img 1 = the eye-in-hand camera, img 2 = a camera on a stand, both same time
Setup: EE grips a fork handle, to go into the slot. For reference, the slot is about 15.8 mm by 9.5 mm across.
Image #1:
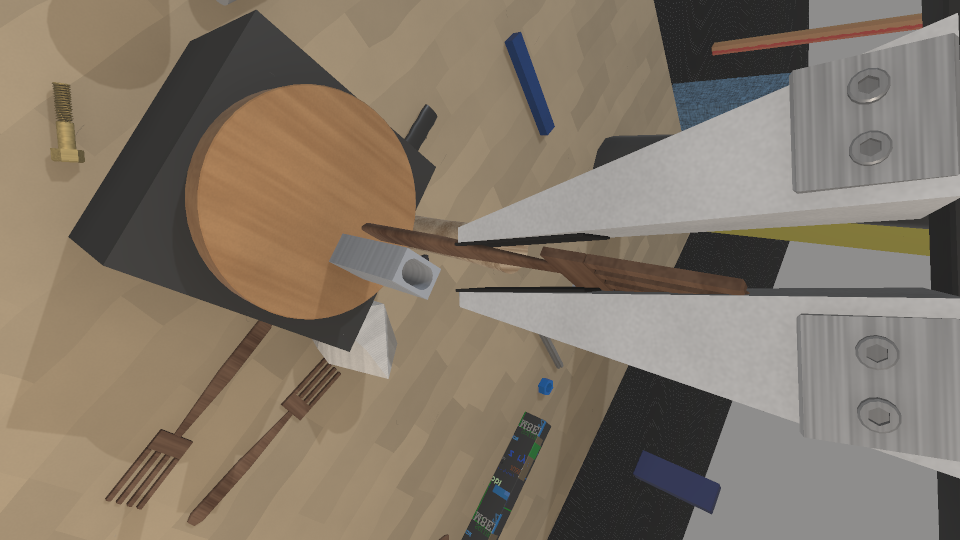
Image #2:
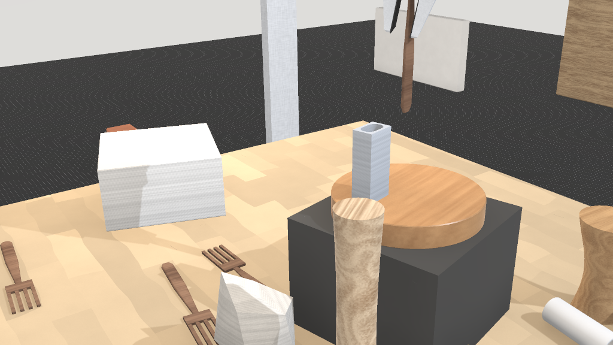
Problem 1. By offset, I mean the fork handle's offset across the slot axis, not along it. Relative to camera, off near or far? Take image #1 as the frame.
Near

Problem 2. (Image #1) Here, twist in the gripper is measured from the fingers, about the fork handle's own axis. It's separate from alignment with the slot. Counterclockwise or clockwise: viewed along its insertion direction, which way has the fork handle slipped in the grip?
It has slipped clockwise in the grip.

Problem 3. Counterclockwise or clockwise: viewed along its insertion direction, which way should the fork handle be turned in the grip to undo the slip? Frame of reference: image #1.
It should be turned counterclockwise in the grip.

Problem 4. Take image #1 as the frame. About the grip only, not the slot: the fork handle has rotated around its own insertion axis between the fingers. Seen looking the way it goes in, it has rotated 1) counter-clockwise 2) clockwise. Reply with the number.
2

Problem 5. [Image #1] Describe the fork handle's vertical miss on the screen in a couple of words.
Too far up

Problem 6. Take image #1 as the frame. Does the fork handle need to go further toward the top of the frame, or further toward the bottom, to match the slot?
Further toward the bottom
